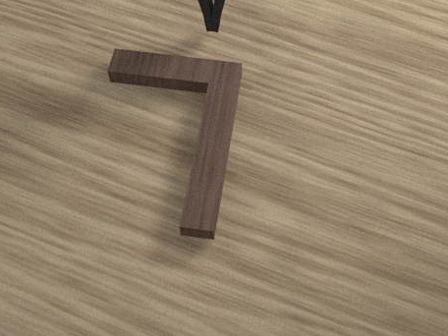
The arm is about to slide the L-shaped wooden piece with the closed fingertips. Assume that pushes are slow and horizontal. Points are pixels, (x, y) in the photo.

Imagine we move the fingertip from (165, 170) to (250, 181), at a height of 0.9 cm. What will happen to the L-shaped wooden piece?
It slides, and turns counterclockwise by about 30° (seen from above).
